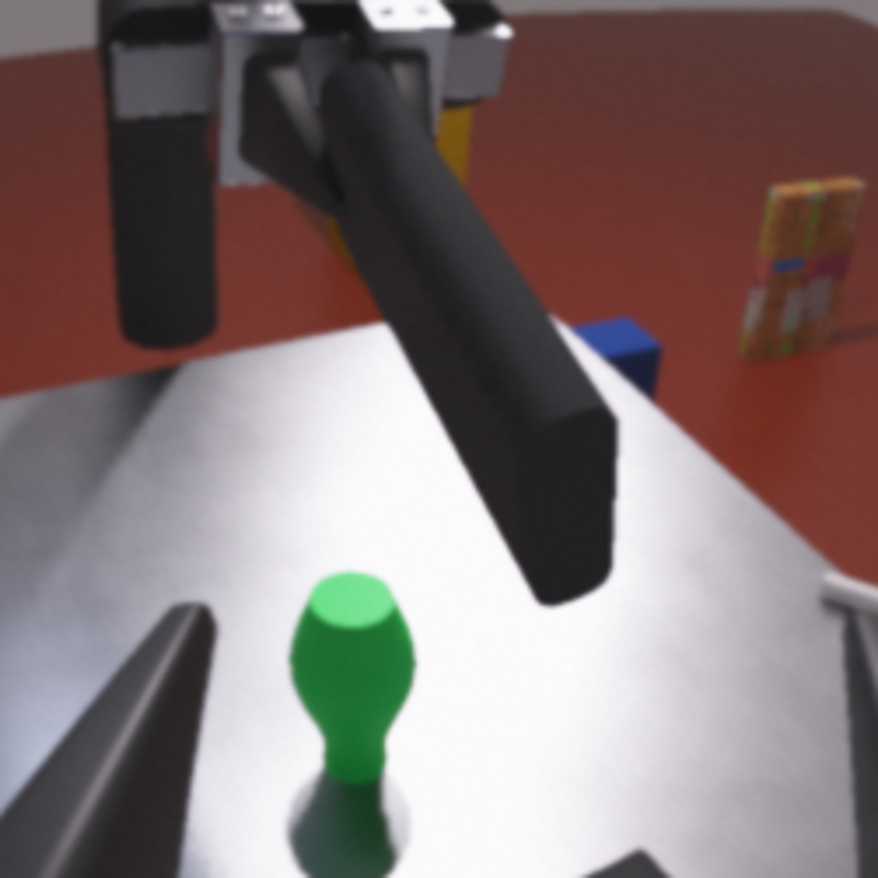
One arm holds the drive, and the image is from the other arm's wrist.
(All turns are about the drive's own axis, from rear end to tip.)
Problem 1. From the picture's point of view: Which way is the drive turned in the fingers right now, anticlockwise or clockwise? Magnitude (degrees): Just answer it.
12° anticlockwise
